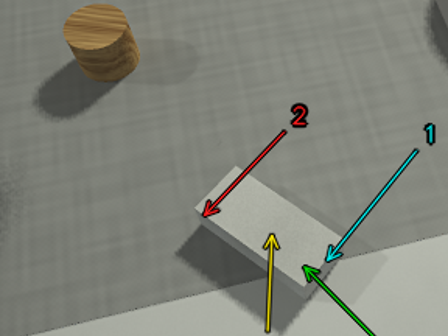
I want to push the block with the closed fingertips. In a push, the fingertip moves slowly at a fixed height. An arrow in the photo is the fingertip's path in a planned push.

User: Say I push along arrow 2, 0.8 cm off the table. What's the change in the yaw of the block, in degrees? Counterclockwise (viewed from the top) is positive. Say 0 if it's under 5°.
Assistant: 47
